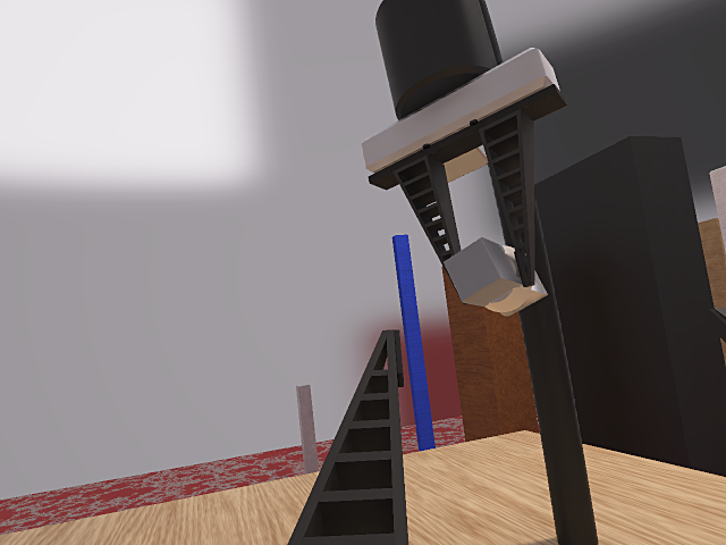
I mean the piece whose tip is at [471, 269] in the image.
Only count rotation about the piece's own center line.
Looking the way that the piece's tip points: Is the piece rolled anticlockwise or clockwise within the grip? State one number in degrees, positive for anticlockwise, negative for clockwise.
-13.6
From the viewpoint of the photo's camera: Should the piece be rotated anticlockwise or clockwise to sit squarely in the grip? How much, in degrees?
13.6° clockwise
